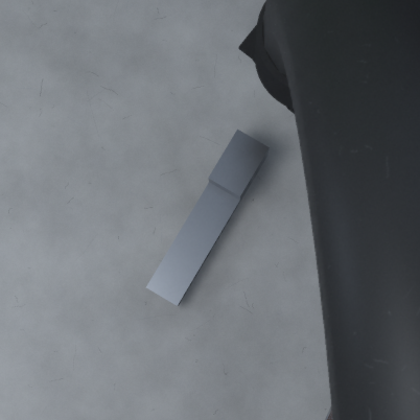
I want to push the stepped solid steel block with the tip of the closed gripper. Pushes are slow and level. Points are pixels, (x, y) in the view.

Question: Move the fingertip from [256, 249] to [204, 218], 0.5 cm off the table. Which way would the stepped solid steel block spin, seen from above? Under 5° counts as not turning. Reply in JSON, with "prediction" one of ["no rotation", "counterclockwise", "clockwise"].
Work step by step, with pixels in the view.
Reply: In the view, it goes mostly left.
The center of mass is at [216, 204].
The push's line passes below the center of mass.
Pushing left, below the center of mass, turns it clockwise.
Answer: {"prediction": "clockwise"}
